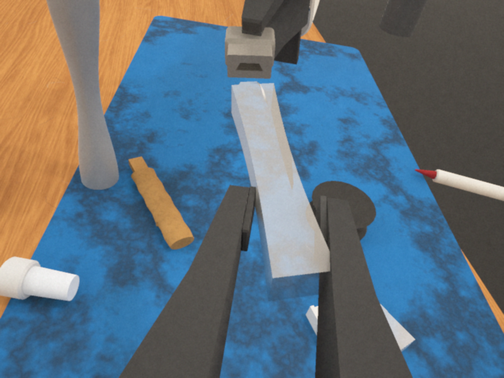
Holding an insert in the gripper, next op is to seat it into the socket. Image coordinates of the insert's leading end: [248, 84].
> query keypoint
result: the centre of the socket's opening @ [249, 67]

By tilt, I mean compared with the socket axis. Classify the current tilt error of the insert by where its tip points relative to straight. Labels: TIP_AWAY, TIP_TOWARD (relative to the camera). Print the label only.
TIP_TOWARD
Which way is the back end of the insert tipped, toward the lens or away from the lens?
Away from the lens
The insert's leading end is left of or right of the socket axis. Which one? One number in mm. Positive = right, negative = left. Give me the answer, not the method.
-0.3
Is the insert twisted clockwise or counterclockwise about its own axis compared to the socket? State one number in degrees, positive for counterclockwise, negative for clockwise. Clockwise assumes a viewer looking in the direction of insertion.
-1
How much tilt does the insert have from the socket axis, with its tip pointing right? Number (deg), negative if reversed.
-9
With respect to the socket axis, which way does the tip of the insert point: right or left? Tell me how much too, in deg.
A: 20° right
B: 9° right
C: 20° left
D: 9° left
D
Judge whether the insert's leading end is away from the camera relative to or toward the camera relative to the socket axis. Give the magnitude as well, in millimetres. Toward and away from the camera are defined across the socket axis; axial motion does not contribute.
toward, 5.9 mm
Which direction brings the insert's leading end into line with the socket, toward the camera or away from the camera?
away
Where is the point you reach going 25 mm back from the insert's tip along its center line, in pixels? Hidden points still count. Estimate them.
[260, 130]
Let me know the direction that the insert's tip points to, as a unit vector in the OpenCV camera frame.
[-0.16, -0.75, 0.65]
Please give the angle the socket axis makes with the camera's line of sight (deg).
29°
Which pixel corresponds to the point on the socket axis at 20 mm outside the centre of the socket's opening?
[248, 94]
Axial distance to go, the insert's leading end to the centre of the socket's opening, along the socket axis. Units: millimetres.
22.6 mm
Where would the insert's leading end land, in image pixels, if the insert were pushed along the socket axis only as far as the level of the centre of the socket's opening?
[249, 53]
